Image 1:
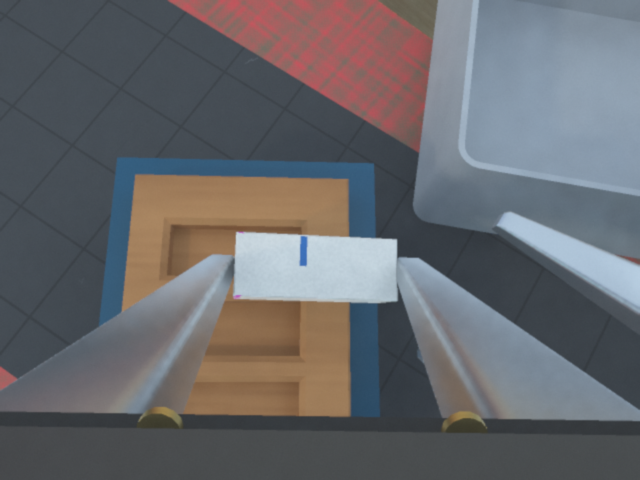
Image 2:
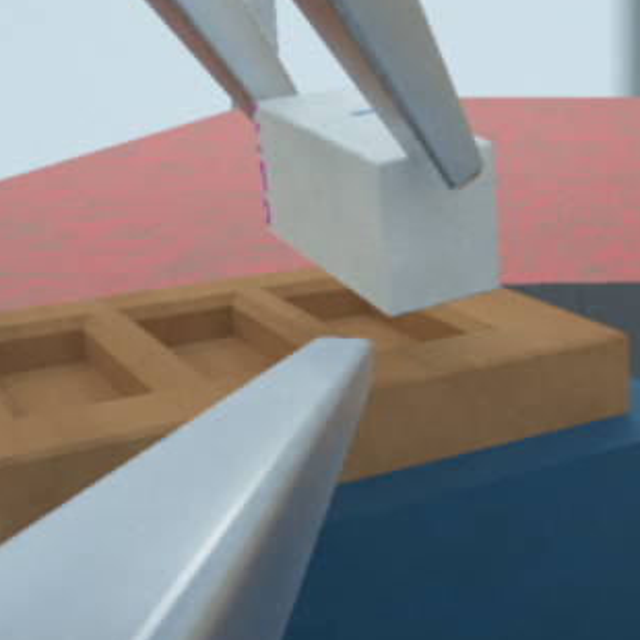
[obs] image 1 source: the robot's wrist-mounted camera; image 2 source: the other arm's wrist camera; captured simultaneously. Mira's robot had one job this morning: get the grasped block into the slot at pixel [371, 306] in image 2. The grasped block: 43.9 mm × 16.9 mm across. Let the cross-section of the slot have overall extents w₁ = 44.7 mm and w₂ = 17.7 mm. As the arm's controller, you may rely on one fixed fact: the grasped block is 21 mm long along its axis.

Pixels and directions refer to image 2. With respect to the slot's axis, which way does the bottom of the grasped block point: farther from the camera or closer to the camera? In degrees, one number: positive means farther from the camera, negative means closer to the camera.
7
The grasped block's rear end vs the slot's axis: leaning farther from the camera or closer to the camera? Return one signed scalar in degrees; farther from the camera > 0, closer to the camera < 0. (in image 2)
-7
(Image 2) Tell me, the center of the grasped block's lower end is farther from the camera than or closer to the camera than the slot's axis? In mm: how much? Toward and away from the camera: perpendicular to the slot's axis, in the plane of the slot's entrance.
closer, 26.2 mm
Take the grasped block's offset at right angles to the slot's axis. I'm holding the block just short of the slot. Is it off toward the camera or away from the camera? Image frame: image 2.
It's off toward the camera.
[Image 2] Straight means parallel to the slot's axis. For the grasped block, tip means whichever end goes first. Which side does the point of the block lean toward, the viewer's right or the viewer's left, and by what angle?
The viewer's right, 2°
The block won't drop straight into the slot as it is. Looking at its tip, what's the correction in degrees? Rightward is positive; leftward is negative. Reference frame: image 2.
-2°
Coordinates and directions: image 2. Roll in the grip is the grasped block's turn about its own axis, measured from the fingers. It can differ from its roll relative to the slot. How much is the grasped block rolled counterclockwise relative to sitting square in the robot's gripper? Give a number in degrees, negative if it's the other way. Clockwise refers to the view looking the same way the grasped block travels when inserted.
-1
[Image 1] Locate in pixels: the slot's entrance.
x=234, y=249
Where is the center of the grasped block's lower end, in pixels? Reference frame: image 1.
x=307, y=273
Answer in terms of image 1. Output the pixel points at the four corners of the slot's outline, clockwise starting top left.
x=169, y=222, x=301, y=225, x=300, y=276, x=165, y=274
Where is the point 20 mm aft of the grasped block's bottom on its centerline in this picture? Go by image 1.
x=317, y=267
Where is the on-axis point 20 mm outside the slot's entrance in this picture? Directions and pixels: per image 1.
x=227, y=234
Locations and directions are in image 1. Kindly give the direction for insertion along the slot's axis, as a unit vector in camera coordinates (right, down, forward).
[-0.05, 0.25, 0.97]
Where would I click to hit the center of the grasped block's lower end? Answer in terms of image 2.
x=375, y=259
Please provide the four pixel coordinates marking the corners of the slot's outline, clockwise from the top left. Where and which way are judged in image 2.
x=274, y=288, x=362, y=275, x=481, y=327, x=382, y=345
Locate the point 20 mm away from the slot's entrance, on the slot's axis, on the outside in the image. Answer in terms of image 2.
x=366, y=191
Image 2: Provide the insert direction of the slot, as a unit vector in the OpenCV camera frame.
[0.01, 0.97, 0.24]
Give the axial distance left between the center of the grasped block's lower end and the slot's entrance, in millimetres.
14.1 mm
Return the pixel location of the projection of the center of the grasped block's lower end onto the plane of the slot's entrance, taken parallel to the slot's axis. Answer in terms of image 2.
x=379, y=349
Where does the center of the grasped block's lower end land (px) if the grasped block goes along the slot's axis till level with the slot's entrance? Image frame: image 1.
x=306, y=280
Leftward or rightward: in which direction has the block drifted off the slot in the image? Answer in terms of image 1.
Rightward
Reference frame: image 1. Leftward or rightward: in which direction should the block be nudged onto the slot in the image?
Leftward
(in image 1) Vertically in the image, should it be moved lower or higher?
Higher
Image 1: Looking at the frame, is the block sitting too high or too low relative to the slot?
Too low
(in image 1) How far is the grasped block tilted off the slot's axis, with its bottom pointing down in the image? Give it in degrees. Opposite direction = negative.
-5
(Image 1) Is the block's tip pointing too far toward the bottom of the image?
No
